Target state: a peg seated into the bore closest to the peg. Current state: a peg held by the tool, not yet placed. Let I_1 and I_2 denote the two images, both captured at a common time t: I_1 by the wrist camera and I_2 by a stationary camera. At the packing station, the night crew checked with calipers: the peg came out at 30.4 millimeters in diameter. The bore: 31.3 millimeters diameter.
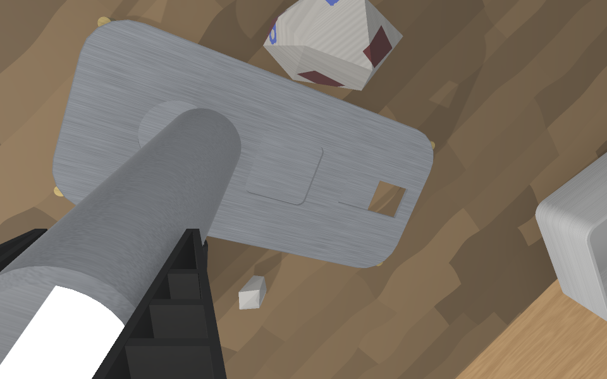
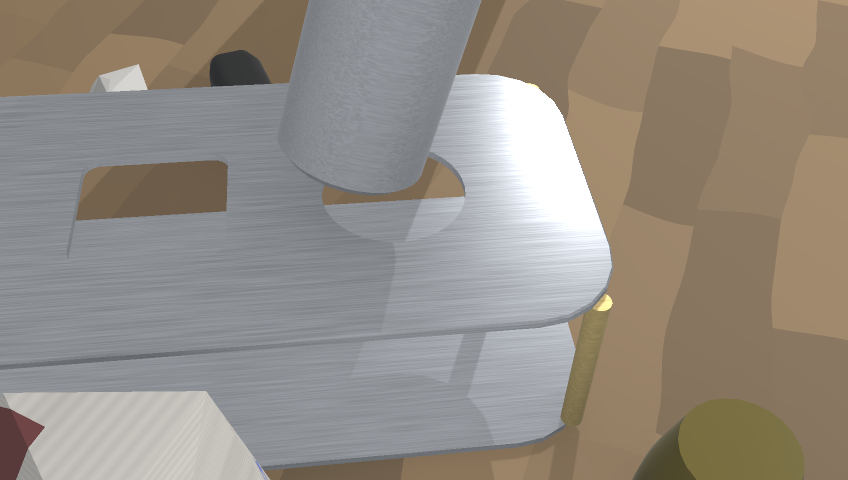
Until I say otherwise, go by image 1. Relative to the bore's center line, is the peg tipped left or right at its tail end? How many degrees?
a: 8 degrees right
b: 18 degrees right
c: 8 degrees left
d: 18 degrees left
d
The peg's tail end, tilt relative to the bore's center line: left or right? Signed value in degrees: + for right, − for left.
-18
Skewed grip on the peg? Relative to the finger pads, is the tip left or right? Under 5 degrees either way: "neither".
neither
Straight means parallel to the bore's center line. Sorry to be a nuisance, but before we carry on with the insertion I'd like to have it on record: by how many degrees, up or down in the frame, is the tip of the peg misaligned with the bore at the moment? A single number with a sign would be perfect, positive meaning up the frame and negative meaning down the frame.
+2°
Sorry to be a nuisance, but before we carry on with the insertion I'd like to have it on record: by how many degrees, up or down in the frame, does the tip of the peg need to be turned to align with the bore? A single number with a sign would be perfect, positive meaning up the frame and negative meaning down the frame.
-2°
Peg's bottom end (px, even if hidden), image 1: (204, 143)
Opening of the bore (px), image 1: (177, 137)
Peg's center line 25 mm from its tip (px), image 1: (190, 164)
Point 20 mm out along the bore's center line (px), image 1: (180, 149)
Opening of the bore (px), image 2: (393, 190)
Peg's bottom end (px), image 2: (348, 158)
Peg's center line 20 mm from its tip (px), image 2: (373, 71)
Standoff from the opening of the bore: 12.8 mm
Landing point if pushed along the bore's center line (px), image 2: (350, 203)
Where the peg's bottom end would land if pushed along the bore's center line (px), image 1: (201, 136)
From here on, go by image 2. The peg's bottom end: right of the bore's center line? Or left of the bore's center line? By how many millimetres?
9.4 mm left
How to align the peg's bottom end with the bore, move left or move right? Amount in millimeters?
9.4 mm right
